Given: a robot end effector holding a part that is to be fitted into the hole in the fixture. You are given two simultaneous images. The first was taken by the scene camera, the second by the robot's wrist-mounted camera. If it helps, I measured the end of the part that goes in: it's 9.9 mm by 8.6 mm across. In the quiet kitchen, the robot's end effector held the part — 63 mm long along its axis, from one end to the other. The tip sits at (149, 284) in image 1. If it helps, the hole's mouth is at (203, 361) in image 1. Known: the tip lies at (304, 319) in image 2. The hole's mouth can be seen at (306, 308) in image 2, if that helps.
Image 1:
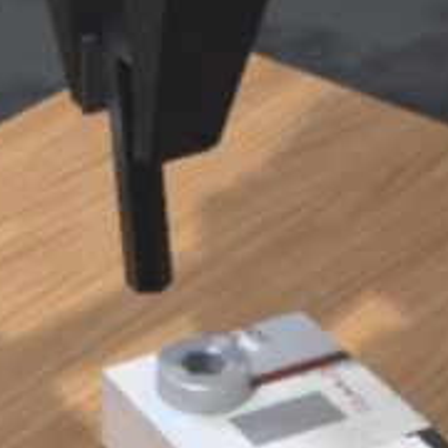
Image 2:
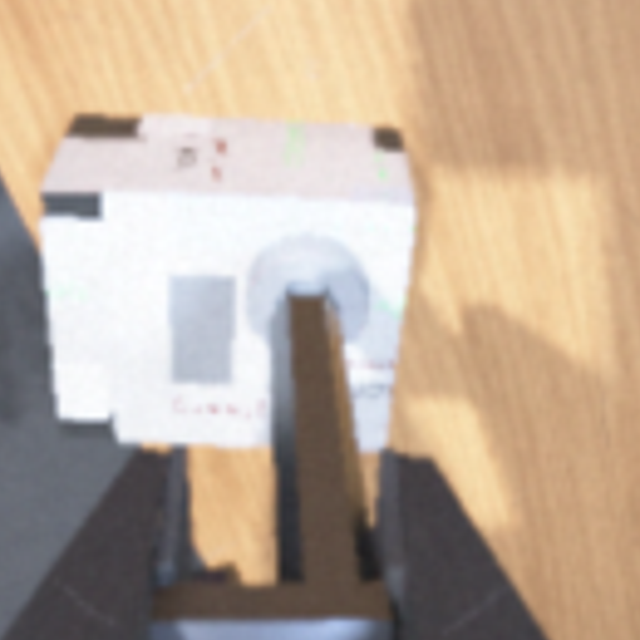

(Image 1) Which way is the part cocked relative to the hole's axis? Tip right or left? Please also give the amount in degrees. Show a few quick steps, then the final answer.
Tip at (149, 284)
50 mm back along its center line: (129, 68)
If it were straight, that would be at (152, 68)
The difference has a component of 23.1 px left
At about 5.09 px/mm, that's 23.1 / 5.09 = 4.5 mm
Its tail end leans asin(4.5 / 50) = 5° that way, so its tip points right
Answer: Right, 5°
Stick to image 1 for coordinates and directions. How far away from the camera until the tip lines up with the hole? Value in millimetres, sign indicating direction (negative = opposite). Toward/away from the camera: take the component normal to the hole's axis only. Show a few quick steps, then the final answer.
Image 1: tip at (149, 284), hole at (203, 361)
Image 2: tip at (304, 319), hole at (306, 308)
Let g be the gap along the axis, d the offset away from image 1's camera, and s the offset to the right in image 1
s ≈ -11.4 mm
In image 1 it looks 15.0 mm out along the axis: 0.83 g + 0.56 d + 0.01 s = 15.0
In image 2 it looks -0.3 mm across the axis (right is positive): 0.83 d - 0.56 s = -0.3
Solving: g = 23.6 mm, d = -8.1 mm
Answer: 8.1
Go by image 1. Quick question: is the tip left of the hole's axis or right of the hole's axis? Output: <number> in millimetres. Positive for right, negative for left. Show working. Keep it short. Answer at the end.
Tip at (149, 284), hole at (203, 361)
Gap along the axis ≈ 23.6 mm
Pushed straight in, it lands at (148, 381)
Its miss has a component of 54.7 px left
Scale that way ≈ 4.78 px/mm
Offset = 54.7 / 4.78 = 11.4 mm
Answer: -11.4
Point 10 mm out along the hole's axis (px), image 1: (204, 321)
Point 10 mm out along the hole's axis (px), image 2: (306, 345)
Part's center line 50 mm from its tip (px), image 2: (326, 576)
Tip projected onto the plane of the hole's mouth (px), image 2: (305, 231)
